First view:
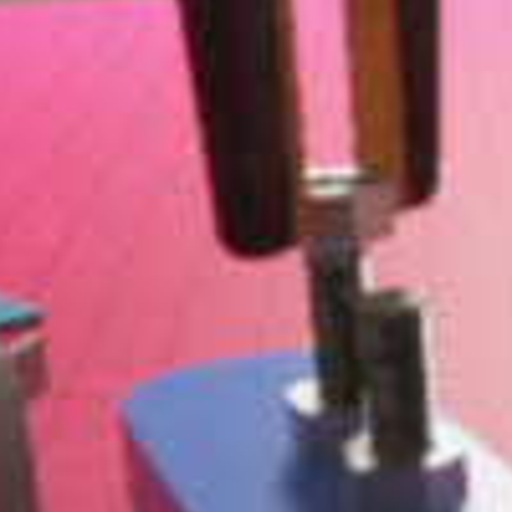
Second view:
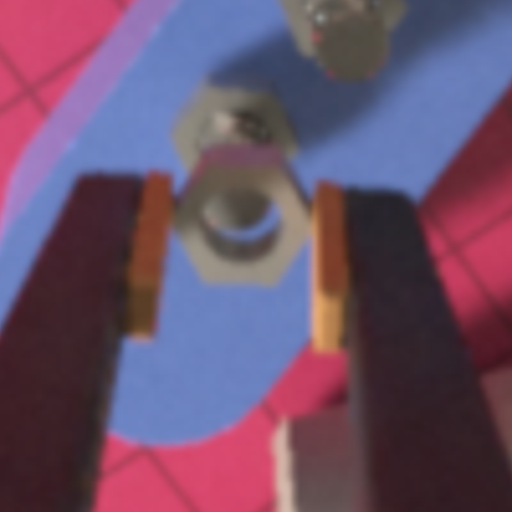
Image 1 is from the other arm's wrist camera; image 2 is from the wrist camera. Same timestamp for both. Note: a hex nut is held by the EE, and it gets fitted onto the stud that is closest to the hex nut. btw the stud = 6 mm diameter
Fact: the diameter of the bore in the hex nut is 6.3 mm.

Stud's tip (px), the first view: (333, 252)
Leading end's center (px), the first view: (333, 238)
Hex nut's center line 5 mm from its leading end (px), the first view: (328, 182)
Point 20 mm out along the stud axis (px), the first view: (313, 22)
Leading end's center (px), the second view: (243, 200)
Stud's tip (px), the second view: (237, 199)
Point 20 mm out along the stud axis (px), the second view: (241, 301)
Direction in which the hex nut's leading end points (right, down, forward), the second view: [0.03, -0.23, 0.97]
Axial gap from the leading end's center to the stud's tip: 1 mm
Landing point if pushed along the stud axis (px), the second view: (242, 194)
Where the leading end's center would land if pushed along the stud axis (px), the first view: (334, 253)
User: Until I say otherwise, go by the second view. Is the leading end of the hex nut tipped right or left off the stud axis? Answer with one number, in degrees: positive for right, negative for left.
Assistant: 2.3
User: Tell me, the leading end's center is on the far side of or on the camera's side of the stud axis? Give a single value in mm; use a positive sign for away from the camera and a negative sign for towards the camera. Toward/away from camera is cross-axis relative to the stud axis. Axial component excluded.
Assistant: 0
